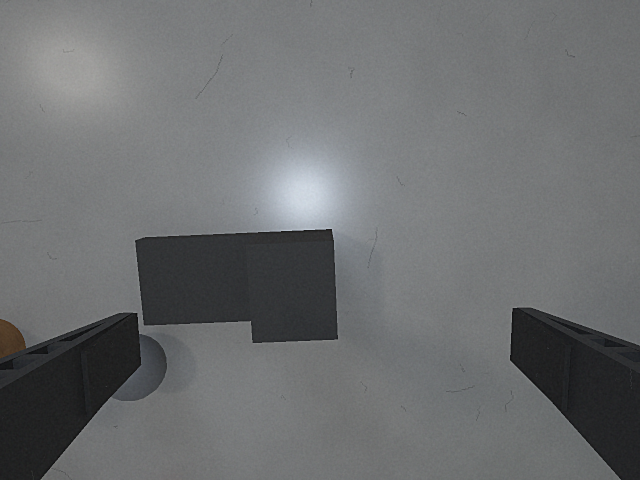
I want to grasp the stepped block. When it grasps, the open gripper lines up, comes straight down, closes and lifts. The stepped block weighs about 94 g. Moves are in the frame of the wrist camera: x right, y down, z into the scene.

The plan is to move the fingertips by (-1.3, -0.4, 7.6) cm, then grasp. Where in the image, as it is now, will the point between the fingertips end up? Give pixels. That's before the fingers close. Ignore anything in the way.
(294, 292)

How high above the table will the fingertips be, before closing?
3.6 cm

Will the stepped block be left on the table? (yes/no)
no

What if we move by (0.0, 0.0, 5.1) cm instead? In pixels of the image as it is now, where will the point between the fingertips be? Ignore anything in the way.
(323, 309)
